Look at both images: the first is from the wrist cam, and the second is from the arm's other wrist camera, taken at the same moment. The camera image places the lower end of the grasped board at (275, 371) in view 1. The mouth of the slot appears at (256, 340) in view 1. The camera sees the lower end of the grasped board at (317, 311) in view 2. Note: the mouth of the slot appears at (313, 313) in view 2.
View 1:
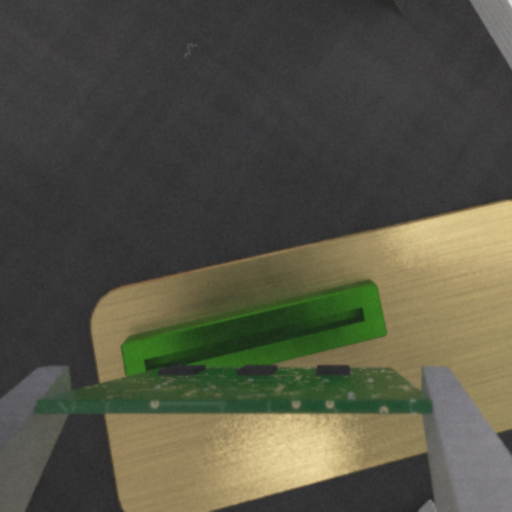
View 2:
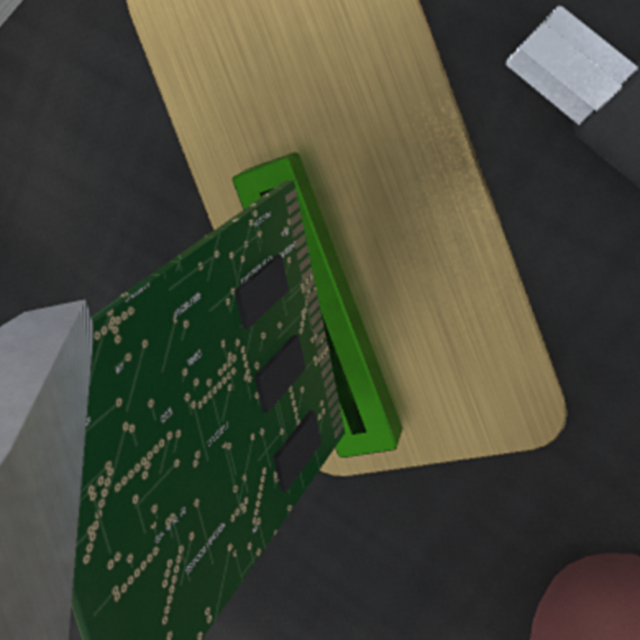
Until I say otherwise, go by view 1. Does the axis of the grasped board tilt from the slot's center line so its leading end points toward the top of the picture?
No

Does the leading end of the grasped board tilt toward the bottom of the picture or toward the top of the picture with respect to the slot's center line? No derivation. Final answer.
Down

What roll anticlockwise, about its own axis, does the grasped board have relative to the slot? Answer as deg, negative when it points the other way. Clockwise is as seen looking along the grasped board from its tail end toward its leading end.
-12.5

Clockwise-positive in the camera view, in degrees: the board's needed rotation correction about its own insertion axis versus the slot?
-12.5°

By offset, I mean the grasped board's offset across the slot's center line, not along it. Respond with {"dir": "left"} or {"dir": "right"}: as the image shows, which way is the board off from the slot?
{"dir": "right"}

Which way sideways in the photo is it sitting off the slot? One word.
right

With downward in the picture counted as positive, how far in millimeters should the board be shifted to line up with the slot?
-4.1 mm

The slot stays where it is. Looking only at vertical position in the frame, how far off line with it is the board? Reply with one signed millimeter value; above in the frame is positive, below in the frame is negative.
-4.1 mm

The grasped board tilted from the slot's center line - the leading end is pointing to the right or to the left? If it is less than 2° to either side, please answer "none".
Right

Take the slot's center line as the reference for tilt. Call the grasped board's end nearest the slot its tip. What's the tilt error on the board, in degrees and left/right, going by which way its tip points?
6.0° right
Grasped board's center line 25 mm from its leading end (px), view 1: (264, 381)
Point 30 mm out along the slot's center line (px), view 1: (255, 381)
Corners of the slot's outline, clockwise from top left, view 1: (143, 359), (362, 307), (365, 321), (146, 374)
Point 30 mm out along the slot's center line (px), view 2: (261, 386)
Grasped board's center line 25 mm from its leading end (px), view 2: (242, 390)
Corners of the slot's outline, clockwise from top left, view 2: (259, 192), (273, 187), (367, 432), (351, 435)
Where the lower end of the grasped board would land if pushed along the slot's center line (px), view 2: (331, 291)
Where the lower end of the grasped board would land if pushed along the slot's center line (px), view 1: (275, 358)
